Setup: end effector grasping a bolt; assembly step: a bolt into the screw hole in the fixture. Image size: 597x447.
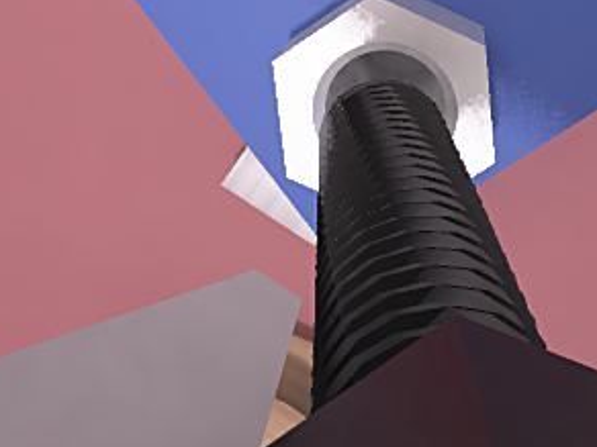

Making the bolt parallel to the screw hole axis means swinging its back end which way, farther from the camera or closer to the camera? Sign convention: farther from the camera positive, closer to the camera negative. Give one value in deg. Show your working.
Tip at [383, 139]
50 mm back along its center line: [419, 321]
If it were straight, that would be at [332, 344]
The difference has a component of 38.1 px closer to the camera
At about 9.68 px/mm, that's 38.1 / 9.68 = 3.9 mm
Its back end leans asin(3.9 / 50) = 4° that way, so its tip points farther from the camera
So: 4
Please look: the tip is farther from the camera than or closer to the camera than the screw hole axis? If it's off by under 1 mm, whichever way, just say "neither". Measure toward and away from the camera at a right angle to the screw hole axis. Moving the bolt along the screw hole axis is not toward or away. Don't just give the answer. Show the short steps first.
Tip at [383, 139], screw hole at [384, 112]
Gap along the axis ≈ 15.1 mm
Pushed straight in, it lands at [391, 105]
Its miss has a component of 8.8 px closer to the camera
Scale that way ≈ 5.59 px/mm
Offset = 8.8 / 5.59 = 1.6 mm
So: closer
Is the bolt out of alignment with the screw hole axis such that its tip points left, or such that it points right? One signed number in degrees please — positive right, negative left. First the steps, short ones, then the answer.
Tip at [383, 139]
50 mm back along its center line: [419, 321]
If it were straight, that would be at [332, 344]
The difference has a component of 78.2 px right
At about 10.68 px/mm, that's 78.2 / 10.68 = 7.3 mm
Its back end leans asin(7.3 / 50) = 8° that way, so its tip points left
So: -8
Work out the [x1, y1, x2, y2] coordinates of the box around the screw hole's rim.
[323, 53, 446, 170]
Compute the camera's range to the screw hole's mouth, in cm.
14.5 cm
